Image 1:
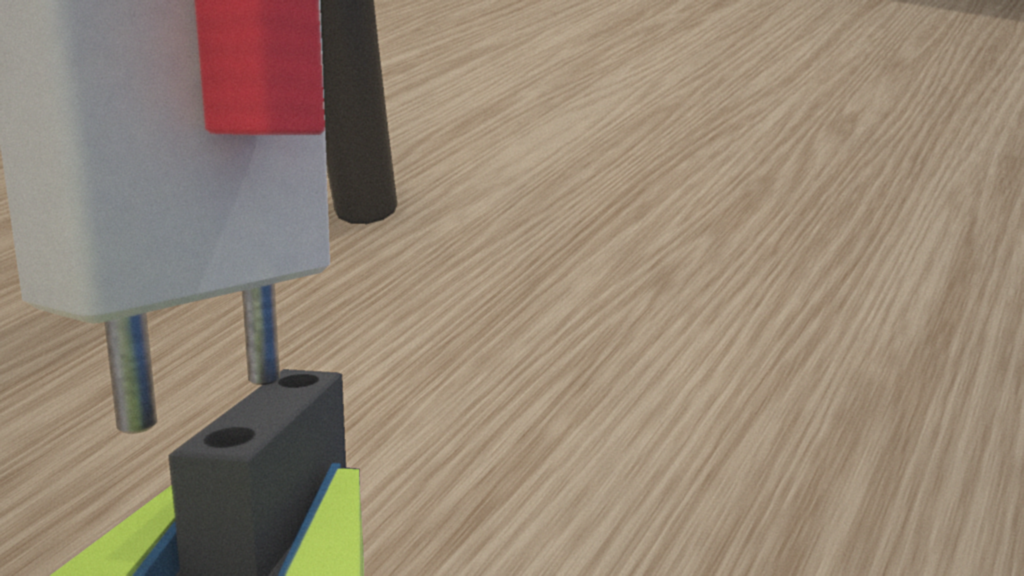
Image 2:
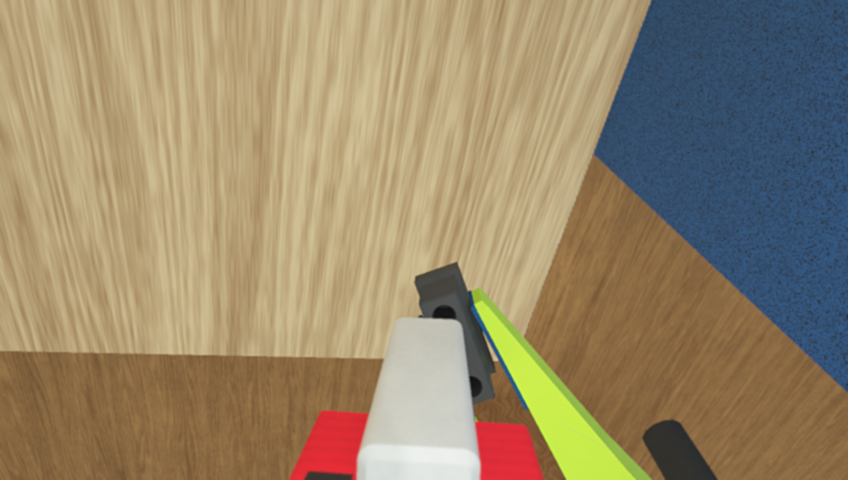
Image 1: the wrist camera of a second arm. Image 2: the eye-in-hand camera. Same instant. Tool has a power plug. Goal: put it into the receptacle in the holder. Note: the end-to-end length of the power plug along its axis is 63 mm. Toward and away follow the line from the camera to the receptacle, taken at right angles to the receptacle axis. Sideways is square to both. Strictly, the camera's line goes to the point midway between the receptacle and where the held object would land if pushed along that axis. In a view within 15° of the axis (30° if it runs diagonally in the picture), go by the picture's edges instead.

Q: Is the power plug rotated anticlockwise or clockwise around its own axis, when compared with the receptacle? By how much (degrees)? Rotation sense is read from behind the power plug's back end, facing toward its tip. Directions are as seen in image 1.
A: Clockwise, 23 deg

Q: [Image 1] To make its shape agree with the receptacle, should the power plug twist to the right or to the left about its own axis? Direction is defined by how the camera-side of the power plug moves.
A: Right

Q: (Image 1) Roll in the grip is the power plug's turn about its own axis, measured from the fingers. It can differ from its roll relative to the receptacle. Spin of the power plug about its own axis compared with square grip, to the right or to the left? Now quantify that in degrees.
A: Right, 1 deg

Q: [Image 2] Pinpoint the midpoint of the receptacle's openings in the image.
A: [457, 352]

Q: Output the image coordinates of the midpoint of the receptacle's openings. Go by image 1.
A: [267, 406]

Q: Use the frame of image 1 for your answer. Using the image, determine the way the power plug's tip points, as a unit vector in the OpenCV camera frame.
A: [-0.02, 0.97, 0.22]

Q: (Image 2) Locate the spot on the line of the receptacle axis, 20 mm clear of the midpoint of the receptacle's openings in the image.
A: [460, 391]

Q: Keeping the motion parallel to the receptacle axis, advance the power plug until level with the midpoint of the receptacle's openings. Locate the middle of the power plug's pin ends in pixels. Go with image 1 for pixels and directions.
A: [206, 403]

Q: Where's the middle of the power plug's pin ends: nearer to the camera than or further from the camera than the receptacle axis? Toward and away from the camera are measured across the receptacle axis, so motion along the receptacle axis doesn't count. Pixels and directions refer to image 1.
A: Further

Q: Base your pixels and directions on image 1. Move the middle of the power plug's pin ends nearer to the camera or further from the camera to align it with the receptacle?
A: Nearer

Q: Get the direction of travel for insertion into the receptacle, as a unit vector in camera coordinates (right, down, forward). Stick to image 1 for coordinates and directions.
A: [-0.01, 0.97, 0.23]

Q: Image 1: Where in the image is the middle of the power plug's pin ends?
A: [206, 402]

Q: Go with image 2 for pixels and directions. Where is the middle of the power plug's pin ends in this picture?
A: [426, 365]

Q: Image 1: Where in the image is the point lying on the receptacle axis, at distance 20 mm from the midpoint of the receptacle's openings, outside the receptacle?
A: [257, 256]

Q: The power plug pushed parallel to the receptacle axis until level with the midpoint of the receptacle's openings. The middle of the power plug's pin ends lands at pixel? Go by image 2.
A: [426, 365]

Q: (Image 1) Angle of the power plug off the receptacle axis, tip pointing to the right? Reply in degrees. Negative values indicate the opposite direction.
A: 0

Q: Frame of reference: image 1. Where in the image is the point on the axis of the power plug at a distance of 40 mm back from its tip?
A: [180, 87]

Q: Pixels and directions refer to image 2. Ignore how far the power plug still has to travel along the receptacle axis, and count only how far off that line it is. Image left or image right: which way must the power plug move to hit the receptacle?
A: Image right

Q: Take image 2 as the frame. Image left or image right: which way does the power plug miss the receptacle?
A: Image left
